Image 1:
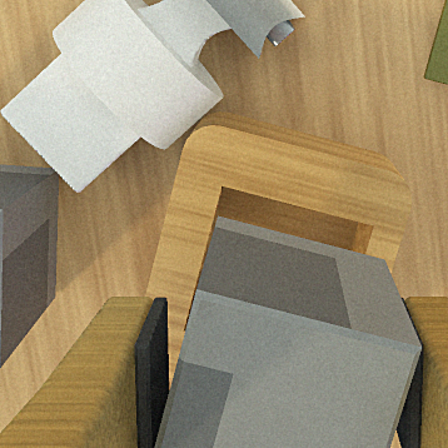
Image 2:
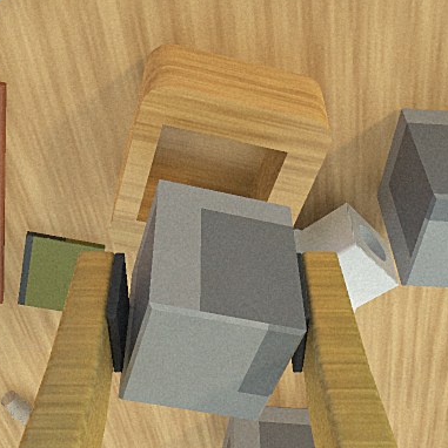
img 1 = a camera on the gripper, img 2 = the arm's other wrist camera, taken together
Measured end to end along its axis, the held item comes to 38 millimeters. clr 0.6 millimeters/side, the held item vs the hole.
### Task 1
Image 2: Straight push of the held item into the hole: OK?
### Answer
Yes. It's lined up and straight, so guide it straight in.
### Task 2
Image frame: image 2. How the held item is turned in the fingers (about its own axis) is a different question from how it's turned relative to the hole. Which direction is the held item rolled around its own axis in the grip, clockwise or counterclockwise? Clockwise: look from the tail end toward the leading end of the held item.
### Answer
Clockwise
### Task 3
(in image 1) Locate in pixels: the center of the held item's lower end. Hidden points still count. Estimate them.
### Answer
[279, 315]
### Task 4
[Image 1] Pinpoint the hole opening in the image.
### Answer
[277, 278]
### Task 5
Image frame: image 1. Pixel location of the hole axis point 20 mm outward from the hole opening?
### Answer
[277, 317]
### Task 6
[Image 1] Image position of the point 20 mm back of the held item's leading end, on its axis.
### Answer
[279, 366]
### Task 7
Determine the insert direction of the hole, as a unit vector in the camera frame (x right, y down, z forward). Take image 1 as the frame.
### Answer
[0.00, -0.16, 0.99]
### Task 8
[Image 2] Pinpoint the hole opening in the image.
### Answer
[209, 187]
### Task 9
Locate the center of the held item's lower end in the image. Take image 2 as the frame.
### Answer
[207, 238]
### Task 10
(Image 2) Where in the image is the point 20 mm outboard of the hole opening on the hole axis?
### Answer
[209, 240]
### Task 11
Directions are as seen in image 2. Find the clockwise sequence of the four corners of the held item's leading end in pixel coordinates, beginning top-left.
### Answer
[162, 180], [285, 206], [248, 290], [136, 269]
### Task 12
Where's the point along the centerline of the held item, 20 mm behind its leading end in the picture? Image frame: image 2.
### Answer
[207, 302]
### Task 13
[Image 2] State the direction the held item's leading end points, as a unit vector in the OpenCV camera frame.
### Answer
[0.00, -0.65, 0.76]
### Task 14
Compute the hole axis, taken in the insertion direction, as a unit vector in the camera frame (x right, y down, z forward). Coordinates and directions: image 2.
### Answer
[0.00, -0.65, 0.76]
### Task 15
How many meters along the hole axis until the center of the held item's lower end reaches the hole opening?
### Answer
0.0192 m
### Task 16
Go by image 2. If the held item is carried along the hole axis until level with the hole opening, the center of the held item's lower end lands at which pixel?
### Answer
[207, 187]
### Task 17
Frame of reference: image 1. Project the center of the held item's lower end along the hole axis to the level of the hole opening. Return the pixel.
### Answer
[279, 278]
